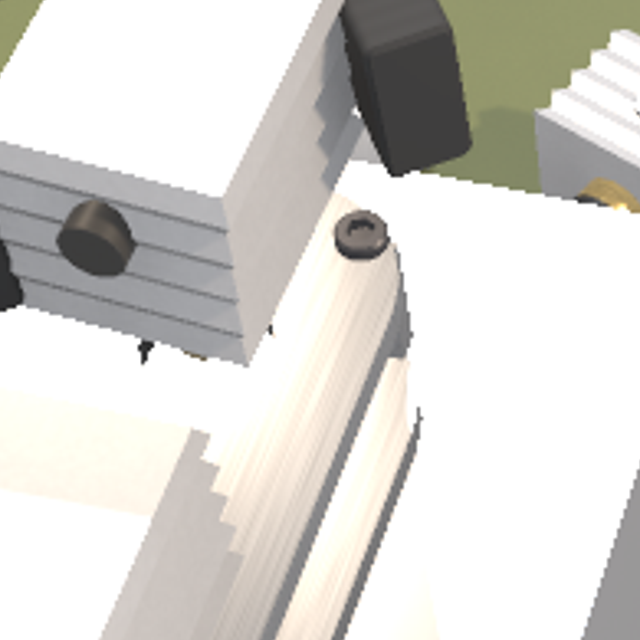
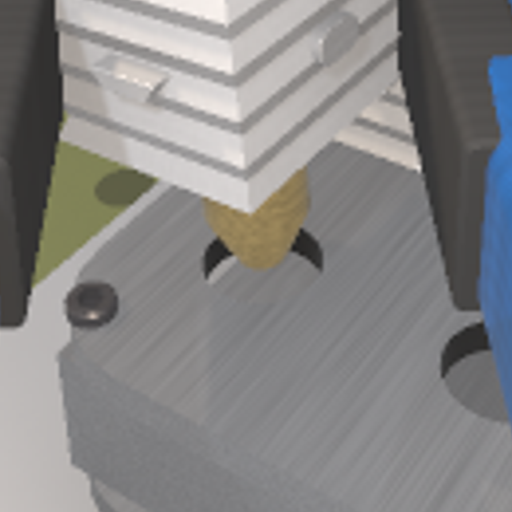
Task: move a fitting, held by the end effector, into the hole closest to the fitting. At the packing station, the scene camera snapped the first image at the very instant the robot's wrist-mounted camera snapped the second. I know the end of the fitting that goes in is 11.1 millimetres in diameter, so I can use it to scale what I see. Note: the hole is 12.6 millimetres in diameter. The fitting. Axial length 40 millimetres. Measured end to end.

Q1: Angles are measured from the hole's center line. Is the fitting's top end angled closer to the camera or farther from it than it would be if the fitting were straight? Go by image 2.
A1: It's angled farther from the camera.
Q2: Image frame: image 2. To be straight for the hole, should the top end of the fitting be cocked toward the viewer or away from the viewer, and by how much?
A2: Toward the viewer, 2°
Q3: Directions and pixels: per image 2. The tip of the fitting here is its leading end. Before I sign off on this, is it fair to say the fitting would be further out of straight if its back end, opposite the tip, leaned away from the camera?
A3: Yes
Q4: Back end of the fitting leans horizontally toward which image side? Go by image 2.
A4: Left
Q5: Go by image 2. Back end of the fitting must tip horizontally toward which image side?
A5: Right
